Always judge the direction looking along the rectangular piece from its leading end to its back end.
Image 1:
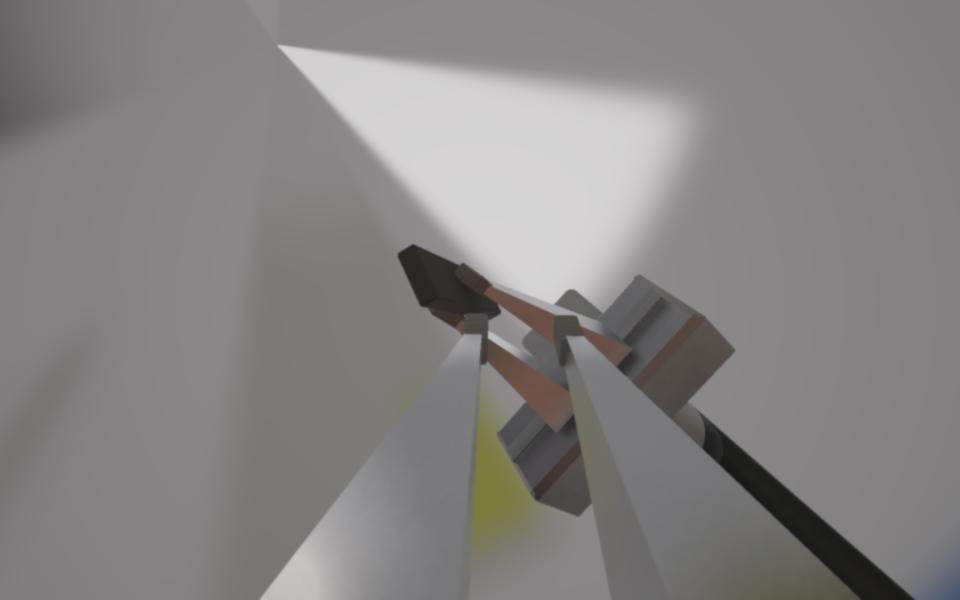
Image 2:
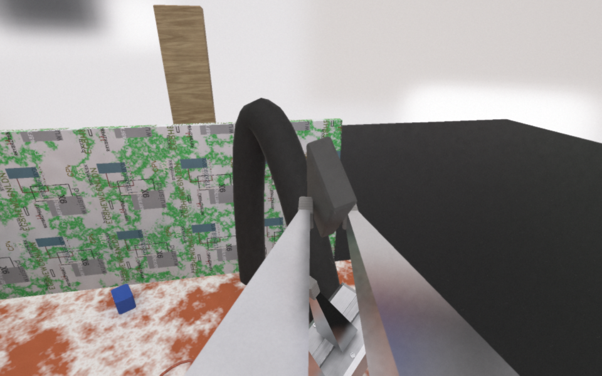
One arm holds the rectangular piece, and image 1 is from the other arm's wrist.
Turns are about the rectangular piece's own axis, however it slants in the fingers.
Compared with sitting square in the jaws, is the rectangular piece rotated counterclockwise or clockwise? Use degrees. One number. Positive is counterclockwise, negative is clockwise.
-21
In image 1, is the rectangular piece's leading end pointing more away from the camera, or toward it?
Toward
